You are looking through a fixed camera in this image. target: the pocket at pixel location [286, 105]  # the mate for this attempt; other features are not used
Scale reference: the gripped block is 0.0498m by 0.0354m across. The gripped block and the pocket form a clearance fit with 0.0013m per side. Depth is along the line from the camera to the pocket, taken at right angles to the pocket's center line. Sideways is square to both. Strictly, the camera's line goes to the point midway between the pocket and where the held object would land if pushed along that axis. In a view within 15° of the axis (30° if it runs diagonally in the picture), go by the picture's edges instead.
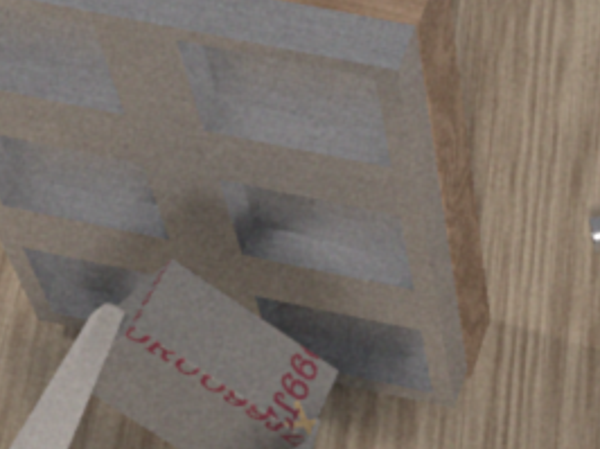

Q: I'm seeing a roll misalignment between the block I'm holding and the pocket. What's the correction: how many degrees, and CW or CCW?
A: 38° CCW
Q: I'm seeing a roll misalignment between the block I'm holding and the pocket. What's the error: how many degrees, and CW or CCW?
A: 38° CW
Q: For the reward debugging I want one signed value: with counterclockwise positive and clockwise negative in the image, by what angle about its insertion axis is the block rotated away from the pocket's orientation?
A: -38°
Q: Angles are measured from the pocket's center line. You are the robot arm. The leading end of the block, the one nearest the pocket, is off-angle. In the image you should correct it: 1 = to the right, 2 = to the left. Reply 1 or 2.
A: 2
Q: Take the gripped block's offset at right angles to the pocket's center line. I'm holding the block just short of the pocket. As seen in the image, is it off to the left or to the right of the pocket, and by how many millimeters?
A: To the right, 8.5 mm
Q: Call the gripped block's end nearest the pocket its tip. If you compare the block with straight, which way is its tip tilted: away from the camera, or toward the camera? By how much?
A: Away from the camera, 7 degrees
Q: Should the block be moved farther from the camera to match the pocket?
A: No
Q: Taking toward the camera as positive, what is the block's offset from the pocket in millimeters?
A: -19.8 mm
